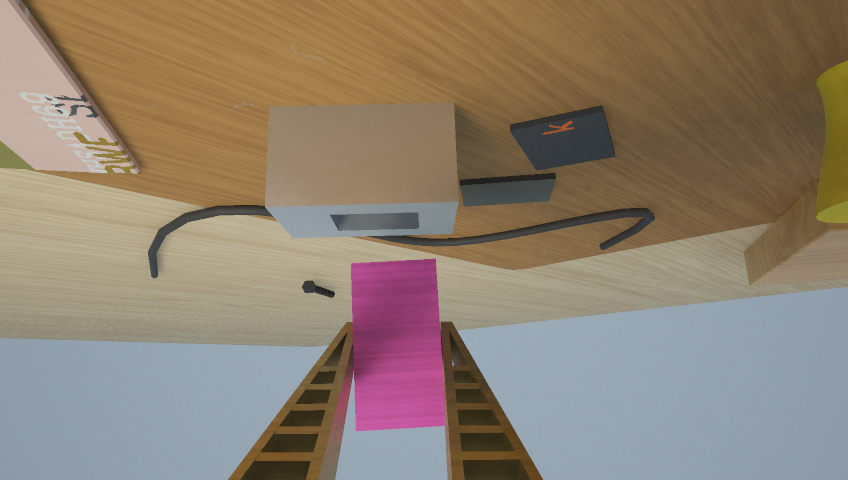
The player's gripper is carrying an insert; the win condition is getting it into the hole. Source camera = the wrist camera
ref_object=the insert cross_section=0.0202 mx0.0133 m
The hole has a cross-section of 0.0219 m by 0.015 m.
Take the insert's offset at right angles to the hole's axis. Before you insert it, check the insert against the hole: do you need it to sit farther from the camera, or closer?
Farther
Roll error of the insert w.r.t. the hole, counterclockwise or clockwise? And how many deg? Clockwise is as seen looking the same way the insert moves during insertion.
0 degrees
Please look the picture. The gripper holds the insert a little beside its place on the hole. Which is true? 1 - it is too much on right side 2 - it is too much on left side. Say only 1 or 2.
1
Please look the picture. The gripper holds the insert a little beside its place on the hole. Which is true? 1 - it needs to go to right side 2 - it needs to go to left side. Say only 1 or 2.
2
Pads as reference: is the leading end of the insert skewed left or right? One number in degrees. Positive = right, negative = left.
-3
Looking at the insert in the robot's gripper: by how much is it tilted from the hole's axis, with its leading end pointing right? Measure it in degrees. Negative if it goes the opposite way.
-2
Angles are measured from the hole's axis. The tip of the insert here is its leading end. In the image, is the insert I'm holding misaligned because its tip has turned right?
No
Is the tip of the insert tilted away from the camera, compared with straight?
No
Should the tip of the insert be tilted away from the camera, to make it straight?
Yes
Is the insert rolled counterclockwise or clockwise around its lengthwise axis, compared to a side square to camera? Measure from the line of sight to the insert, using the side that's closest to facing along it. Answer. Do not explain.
counterclockwise
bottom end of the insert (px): (394, 265)
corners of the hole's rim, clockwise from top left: (329, 214), (418, 212), (418, 228), (338, 230)
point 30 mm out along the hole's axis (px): (377, 339)
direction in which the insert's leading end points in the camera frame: [-0.06, -0.98, 0.21]
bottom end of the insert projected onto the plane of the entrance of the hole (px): (393, 218)
